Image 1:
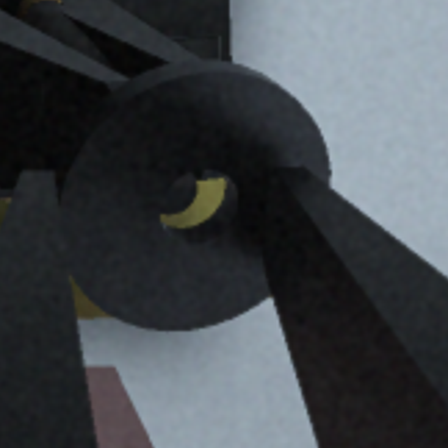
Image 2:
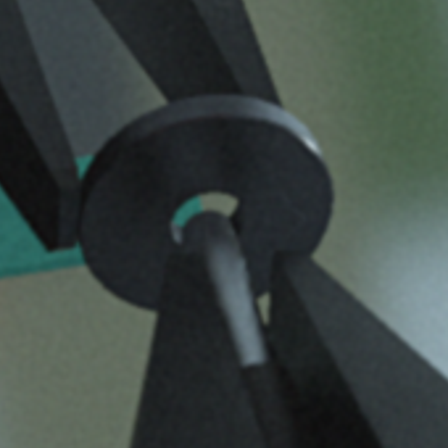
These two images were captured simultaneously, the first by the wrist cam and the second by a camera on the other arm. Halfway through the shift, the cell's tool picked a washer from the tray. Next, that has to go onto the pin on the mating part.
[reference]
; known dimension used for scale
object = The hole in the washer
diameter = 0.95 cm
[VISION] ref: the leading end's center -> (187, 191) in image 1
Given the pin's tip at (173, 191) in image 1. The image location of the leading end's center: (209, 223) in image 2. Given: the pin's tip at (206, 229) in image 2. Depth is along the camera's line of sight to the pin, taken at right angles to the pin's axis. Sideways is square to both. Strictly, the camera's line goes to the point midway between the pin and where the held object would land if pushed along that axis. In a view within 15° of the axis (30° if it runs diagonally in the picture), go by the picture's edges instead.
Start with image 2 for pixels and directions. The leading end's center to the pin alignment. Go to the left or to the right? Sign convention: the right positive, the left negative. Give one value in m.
-0.001

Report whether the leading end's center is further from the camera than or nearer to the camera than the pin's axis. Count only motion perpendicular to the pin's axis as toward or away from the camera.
Further
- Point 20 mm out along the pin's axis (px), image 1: (231, 267)
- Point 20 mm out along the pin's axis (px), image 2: (177, 137)
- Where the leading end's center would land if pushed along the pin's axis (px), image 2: (212, 234)
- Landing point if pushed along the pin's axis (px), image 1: (181, 183)
